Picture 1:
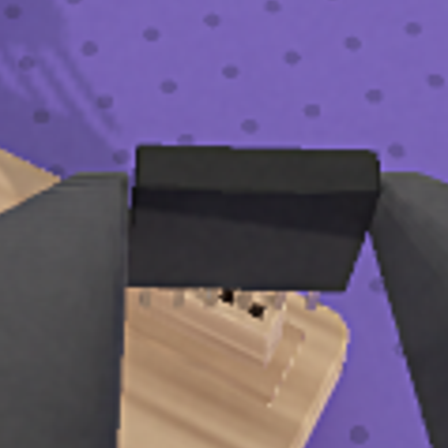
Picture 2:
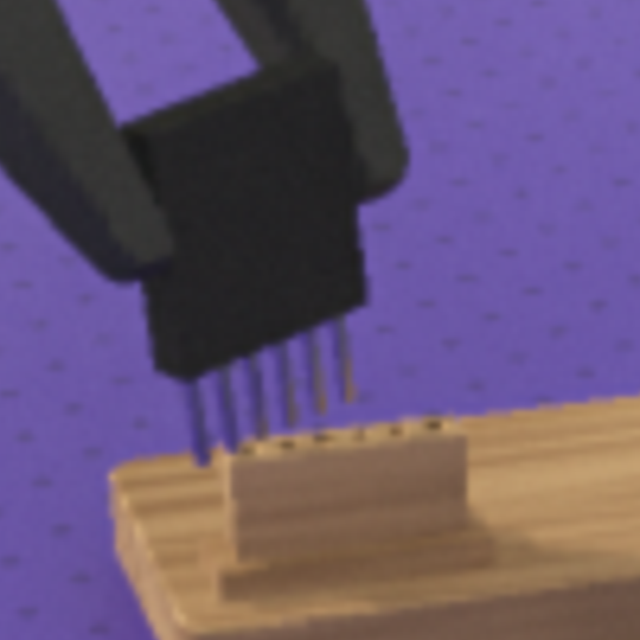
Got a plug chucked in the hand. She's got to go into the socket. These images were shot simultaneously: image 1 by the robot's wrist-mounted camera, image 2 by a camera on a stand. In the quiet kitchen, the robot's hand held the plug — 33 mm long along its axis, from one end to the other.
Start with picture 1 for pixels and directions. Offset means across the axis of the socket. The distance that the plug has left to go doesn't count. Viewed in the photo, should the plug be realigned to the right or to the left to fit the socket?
Left
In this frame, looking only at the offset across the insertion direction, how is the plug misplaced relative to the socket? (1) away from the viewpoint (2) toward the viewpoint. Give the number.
2
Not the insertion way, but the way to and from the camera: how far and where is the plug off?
3.6 mm too close to the camera
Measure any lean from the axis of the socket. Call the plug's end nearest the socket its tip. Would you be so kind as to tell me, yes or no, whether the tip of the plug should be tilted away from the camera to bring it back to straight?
No
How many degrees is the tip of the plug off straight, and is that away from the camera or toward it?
2°, away from the camera
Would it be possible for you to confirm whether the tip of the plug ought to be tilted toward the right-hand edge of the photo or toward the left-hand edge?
It ought to be tilted toward the right-hand edge.
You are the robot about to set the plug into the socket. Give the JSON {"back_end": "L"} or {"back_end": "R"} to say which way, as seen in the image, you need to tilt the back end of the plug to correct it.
{"back_end": "L"}
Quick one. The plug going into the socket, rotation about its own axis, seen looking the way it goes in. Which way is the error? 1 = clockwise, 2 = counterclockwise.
2
